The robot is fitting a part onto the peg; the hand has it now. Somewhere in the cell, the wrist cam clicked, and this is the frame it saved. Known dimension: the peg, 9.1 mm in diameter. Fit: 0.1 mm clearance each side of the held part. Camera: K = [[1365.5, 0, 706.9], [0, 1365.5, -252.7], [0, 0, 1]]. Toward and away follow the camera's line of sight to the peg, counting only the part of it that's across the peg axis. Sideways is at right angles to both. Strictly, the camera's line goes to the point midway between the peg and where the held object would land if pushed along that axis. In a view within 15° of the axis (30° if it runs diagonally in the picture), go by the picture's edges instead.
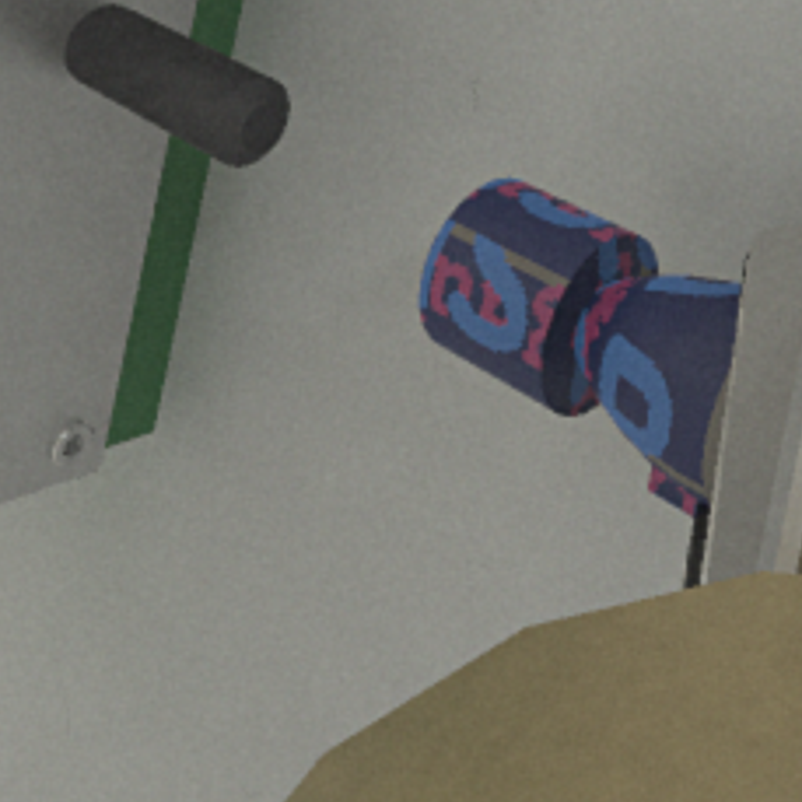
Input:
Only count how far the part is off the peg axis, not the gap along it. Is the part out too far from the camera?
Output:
Yes
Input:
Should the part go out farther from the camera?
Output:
No
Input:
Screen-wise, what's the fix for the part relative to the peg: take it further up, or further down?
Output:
Take it further up on the screen.
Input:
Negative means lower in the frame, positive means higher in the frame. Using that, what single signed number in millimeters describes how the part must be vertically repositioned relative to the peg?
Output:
+1.3 mm
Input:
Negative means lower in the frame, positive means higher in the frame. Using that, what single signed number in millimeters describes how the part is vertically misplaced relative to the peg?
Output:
-1.3 mm
